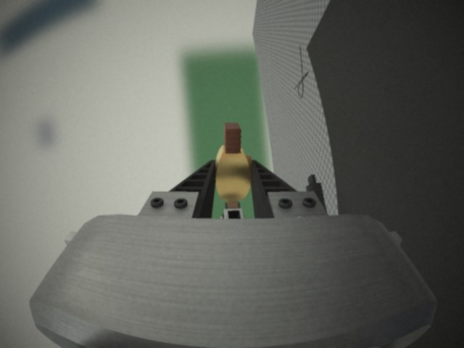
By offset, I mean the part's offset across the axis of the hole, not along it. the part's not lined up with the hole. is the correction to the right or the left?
to the right
